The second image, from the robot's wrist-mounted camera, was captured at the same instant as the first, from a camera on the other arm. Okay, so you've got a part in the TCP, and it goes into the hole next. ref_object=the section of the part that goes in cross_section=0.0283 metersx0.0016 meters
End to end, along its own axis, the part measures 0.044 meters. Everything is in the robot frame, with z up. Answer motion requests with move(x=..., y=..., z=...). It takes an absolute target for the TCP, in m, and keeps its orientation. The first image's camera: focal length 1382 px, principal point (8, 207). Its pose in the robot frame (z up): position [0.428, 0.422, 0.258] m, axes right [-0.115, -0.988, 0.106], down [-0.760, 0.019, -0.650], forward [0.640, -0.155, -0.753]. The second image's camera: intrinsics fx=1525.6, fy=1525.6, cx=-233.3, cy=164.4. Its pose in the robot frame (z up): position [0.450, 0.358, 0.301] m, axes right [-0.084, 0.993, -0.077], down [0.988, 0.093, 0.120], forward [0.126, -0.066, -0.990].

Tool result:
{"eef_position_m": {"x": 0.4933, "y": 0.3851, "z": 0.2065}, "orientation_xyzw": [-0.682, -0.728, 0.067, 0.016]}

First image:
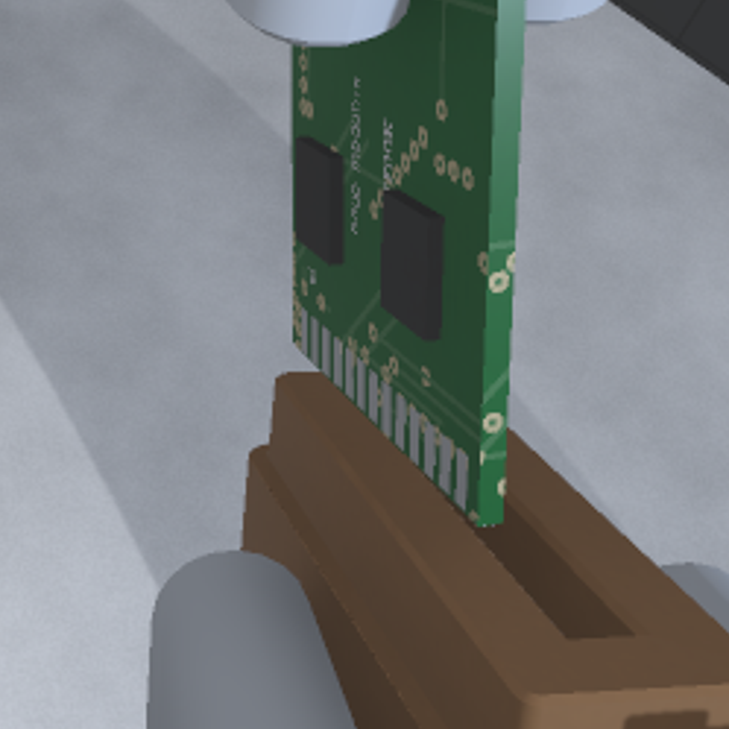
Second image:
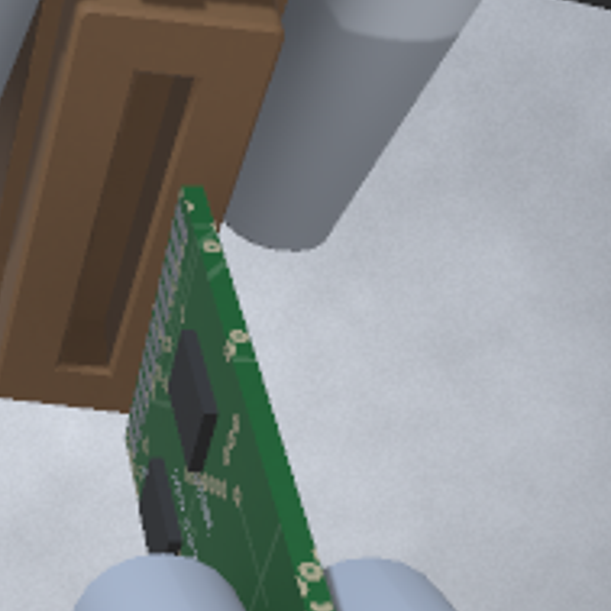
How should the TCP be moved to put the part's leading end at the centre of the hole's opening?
move(x=0.4868, y=0.3811, z=0.2081)
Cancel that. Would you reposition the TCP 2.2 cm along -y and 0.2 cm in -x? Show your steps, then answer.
Now at {"x": 0.4933, "y": 0.3851, "z": 0.2065}
Move by {"x": -0.0020, "y": -0.0220, "z": 0.0000}
x: 0.4933 - 0.0020 = 0.4913
y: 0.3851 - 0.0220 = 0.3631
z: 0.2065 + 0.0000 = 0.2065
Final answer: move(x=0.4913, y=0.3631, z=0.2065)
